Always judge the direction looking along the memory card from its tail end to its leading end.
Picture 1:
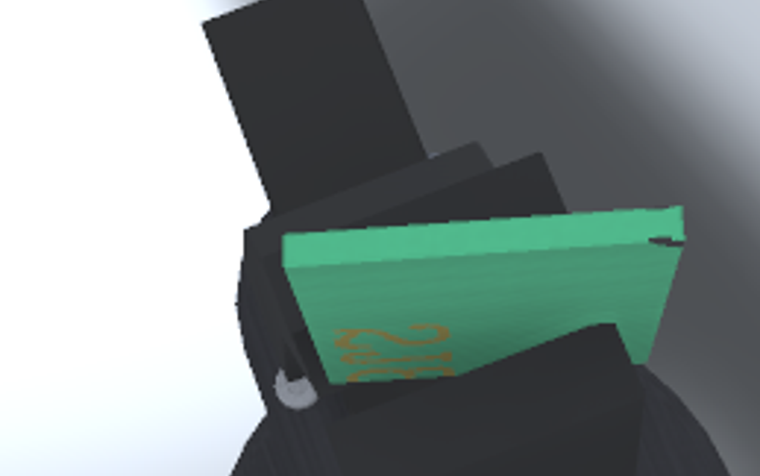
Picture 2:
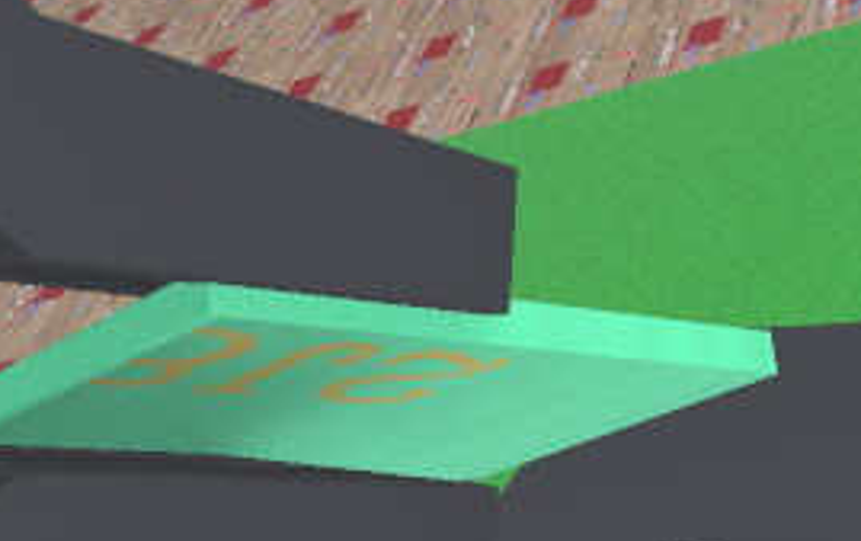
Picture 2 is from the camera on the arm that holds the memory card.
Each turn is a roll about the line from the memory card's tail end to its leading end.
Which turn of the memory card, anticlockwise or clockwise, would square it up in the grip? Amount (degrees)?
18° clockwise
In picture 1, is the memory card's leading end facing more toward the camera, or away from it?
toward
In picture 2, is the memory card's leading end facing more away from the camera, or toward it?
away
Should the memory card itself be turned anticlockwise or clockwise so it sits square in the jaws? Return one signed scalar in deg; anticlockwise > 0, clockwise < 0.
-18
